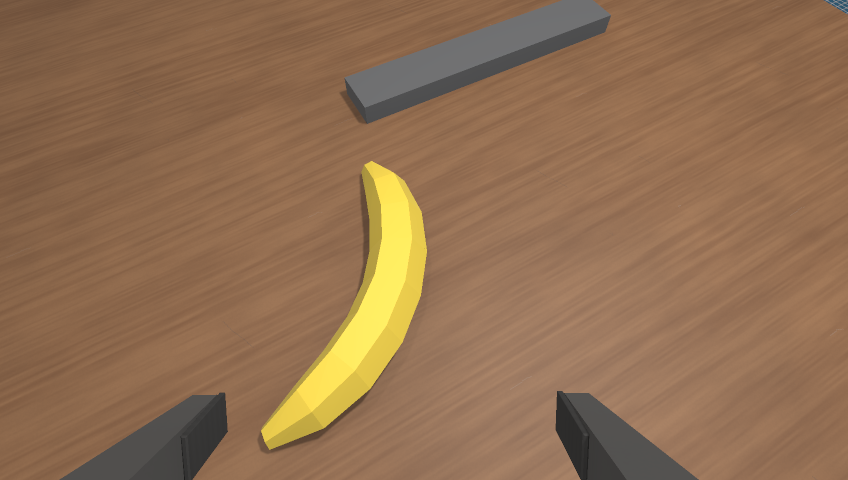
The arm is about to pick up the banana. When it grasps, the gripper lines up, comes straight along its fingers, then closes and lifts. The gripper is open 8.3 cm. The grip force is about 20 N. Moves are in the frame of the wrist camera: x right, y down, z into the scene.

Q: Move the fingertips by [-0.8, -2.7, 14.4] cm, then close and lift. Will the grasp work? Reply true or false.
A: true
